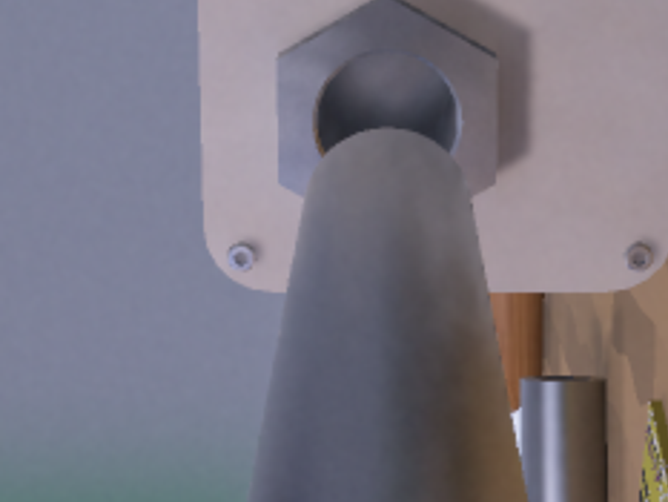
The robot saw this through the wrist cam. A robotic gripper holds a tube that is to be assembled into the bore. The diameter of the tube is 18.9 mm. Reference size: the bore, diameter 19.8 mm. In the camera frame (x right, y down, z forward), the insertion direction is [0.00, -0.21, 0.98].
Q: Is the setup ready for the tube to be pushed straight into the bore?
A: Yes. It's lined up and straight, so push it straight in.

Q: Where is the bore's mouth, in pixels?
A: (387, 122)

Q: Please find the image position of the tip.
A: (387, 209)

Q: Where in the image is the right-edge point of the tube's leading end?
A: (471, 209)

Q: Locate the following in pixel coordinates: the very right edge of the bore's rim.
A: (458, 122)

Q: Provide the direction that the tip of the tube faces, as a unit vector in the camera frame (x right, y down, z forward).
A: [0.00, -0.21, 0.98]

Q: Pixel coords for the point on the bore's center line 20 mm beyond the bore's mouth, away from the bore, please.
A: (387, 157)

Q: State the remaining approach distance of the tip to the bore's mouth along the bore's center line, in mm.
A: Can't tell exactly when looking along the axis: about 29 to 53 mm. A side view would help.

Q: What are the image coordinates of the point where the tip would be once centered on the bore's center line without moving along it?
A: (387, 211)

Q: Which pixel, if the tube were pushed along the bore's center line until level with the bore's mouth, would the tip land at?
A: (387, 121)

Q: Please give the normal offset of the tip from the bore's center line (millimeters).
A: 0
